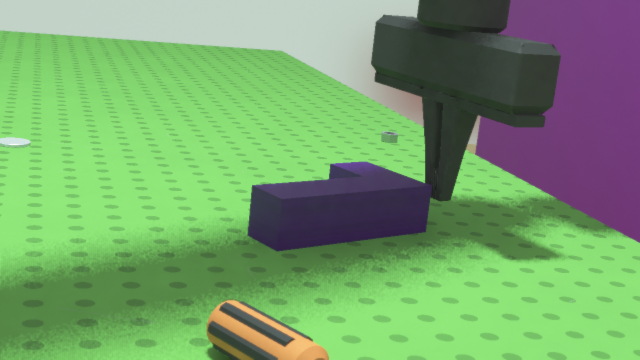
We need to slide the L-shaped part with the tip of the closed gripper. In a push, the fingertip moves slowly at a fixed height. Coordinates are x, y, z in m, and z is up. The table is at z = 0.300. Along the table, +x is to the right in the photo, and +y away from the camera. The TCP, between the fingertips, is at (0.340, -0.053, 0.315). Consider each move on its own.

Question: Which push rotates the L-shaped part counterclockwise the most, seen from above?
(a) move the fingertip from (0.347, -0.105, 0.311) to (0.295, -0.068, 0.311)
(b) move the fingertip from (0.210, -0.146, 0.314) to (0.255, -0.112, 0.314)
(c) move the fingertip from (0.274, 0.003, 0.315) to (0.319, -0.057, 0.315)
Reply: (a)

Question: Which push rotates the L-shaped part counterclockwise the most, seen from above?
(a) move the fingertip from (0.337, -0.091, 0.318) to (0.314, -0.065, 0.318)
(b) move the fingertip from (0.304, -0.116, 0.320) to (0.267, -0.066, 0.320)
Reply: (a)

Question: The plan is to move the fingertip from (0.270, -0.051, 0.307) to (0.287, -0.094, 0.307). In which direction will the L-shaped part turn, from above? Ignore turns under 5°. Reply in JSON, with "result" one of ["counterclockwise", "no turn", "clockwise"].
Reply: {"result": "counterclockwise"}
